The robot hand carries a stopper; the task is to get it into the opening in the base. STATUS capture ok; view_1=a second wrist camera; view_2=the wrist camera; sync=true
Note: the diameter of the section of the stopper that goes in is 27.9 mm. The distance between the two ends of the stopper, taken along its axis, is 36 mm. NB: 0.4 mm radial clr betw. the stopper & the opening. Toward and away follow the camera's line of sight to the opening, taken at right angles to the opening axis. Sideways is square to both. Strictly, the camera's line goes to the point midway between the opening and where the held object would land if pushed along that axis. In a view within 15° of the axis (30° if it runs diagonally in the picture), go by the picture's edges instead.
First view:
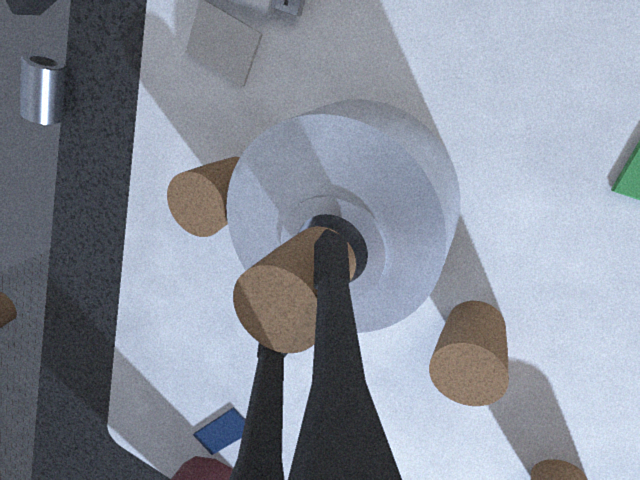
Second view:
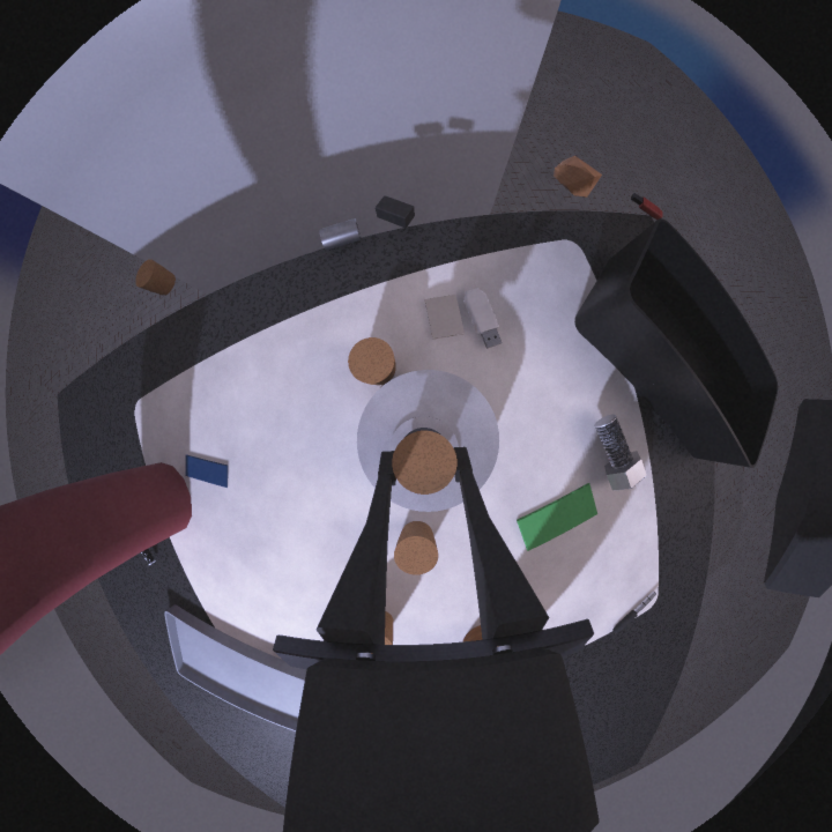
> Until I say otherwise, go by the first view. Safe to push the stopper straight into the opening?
Yes. It's lined up and straight, so guide it straight in.
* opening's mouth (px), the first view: (330, 250)
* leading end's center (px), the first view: (322, 258)
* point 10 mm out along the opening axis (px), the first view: (320, 261)
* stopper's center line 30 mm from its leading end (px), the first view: (285, 300)
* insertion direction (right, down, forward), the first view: [0.38, -0.38, 0.84]
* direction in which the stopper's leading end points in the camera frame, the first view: [0.38, -0.38, 0.84]
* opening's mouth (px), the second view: (423, 451)
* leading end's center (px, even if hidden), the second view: (424, 453)
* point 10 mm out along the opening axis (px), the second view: (423, 453)
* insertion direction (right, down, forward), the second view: [0.02, -0.01, 1.00]
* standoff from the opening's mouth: 8 mm
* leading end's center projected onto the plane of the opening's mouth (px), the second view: (424, 451)
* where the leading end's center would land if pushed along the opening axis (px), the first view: (330, 250)

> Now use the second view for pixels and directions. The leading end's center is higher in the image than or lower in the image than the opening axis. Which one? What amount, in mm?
0 mm

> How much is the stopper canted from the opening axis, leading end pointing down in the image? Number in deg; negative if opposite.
+0.1
